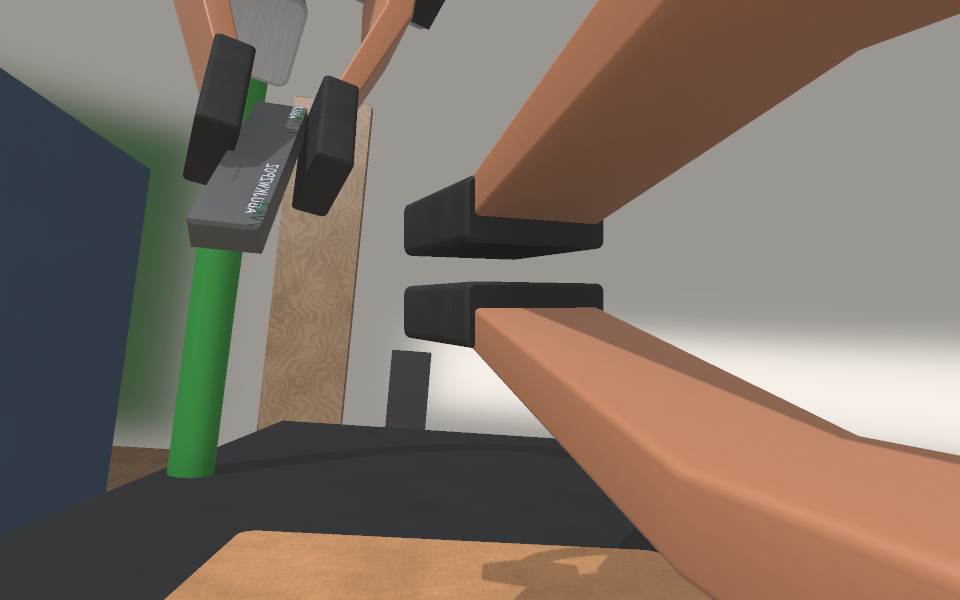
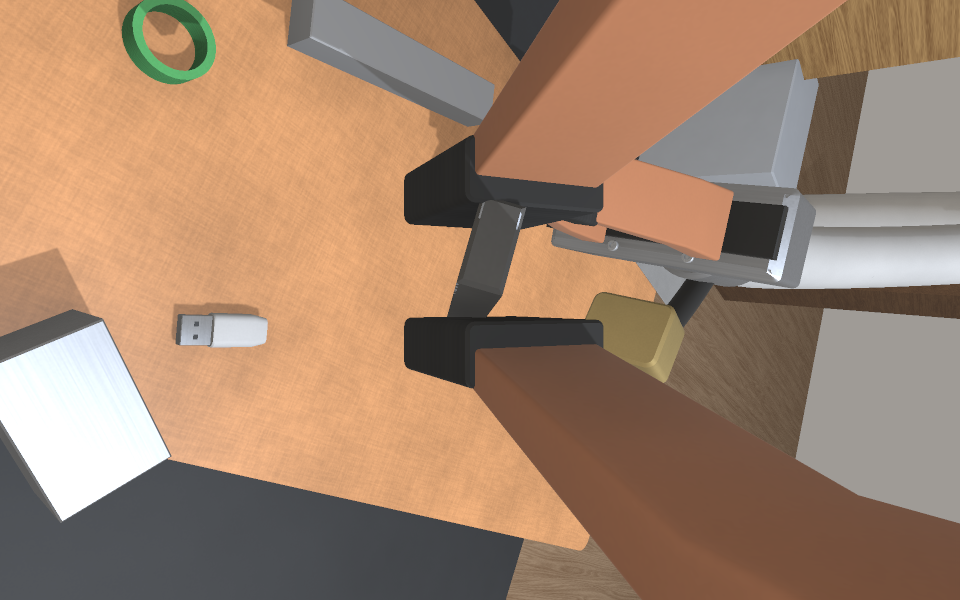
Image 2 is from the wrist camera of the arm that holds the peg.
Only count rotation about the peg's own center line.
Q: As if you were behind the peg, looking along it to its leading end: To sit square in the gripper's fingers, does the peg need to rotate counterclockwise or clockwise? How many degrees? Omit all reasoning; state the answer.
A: 16 degrees counterclockwise
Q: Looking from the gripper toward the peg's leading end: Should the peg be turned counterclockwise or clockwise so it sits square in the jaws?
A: counterclockwise
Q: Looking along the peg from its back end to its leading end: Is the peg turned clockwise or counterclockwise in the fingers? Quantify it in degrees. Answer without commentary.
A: 16 degrees clockwise
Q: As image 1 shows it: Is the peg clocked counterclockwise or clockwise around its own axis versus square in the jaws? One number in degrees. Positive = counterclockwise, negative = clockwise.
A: 16
